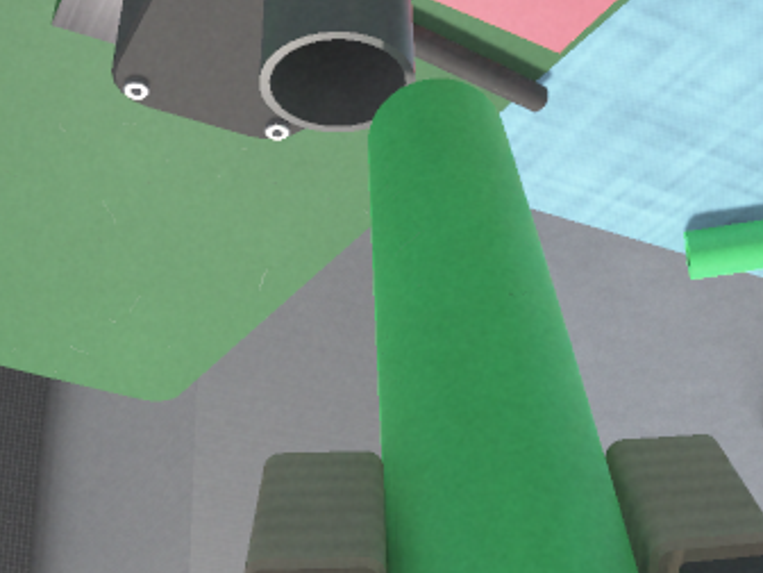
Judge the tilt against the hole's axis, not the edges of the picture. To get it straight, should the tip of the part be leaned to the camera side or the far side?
Lean it 29° to the camera side.

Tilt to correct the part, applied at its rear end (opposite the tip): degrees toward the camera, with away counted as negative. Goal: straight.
-29°

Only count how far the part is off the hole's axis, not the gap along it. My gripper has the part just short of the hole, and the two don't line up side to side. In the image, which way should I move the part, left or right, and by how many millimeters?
Left, 12.0 mm

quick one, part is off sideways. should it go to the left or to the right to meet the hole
to the left

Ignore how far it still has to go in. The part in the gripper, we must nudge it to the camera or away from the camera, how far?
To the camera, 1.8 mm.
